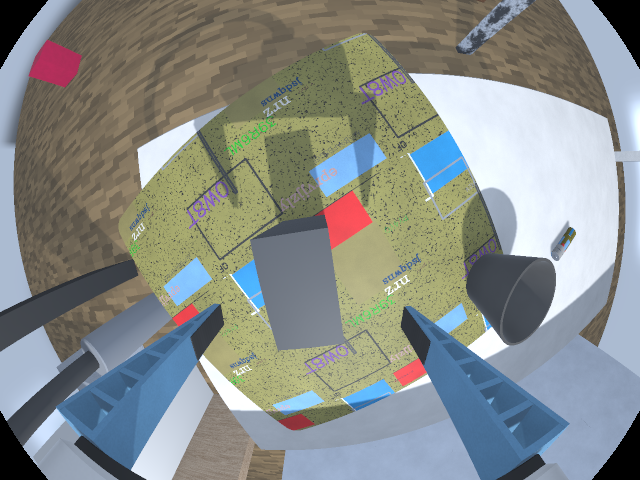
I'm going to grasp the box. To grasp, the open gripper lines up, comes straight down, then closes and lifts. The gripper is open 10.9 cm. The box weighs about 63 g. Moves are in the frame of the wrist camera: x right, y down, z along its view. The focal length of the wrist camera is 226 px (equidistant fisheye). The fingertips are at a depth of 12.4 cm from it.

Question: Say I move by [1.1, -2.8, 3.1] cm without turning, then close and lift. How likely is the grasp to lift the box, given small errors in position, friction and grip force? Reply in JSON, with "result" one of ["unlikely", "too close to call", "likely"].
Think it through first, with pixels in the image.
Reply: Open fingertips: [251, 265] and [403, 265]
Their height above the table: 5.5 cm
Way in: clear.
The fingers overlap it by 4.4 cm from their tips.
Width at the pads: 3.9 cm
Once gripped, the pads press on it head-on.
Weight: about 63 g
Center of mass: [305, 268], 0.4 cm horizontally from the middle of where it's gripped
The pads can hold that.
Answer: {"result": "likely"}
